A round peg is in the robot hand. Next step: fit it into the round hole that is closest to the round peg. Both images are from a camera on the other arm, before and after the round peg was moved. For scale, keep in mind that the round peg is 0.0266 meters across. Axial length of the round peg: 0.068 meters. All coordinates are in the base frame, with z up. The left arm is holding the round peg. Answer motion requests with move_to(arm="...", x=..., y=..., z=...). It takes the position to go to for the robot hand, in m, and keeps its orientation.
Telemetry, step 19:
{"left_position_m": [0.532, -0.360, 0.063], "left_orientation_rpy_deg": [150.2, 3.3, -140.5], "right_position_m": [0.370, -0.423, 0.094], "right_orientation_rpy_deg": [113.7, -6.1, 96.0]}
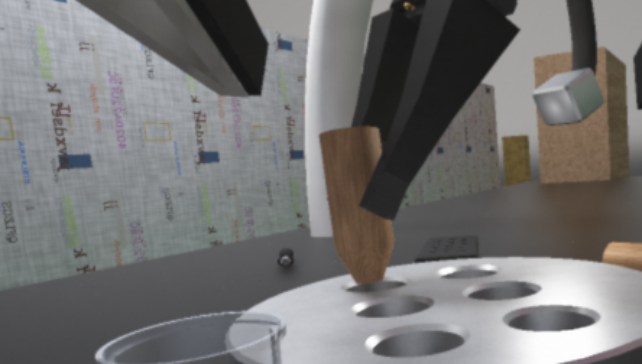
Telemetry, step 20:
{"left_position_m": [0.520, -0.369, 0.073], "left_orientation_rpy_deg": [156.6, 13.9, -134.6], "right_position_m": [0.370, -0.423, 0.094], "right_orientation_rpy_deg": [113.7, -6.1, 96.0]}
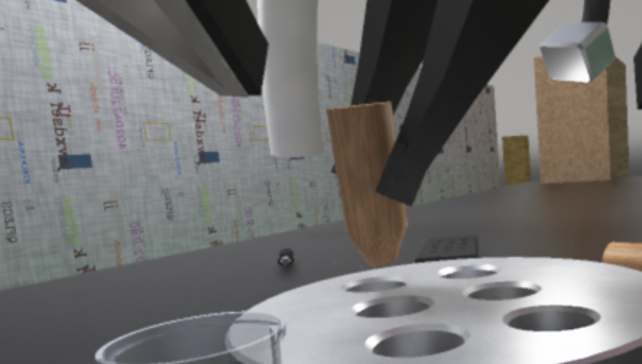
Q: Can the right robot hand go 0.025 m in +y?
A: move_to(arm="right", x=0.370, y=-0.398, z=0.094)
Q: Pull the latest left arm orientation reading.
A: [156.6, 13.9, -134.6]
